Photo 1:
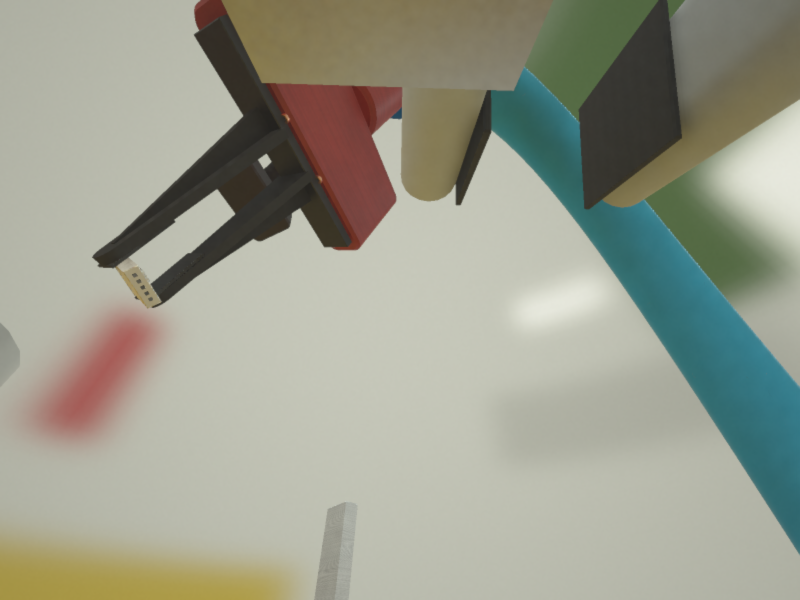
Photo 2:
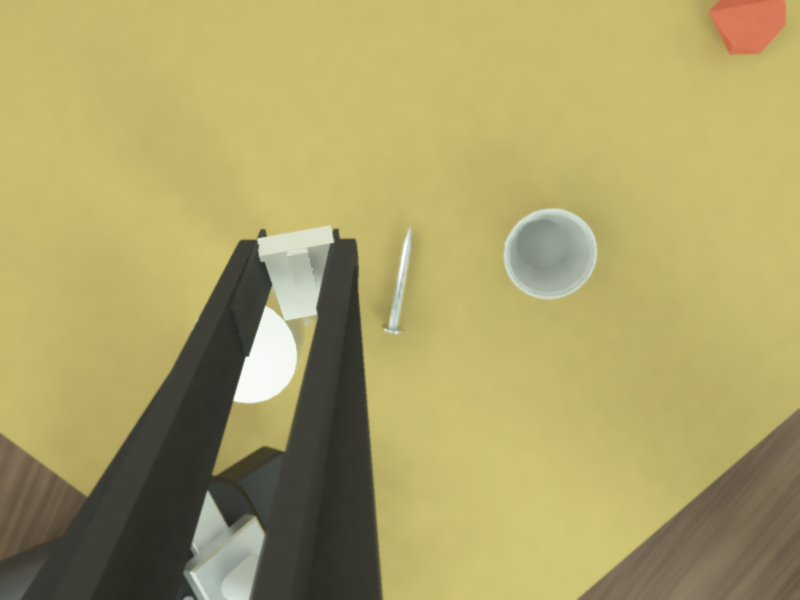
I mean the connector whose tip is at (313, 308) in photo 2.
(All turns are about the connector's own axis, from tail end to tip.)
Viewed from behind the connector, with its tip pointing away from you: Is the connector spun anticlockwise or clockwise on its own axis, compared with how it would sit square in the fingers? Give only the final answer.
Anticlockwise

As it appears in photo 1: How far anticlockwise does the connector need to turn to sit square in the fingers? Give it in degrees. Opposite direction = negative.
13
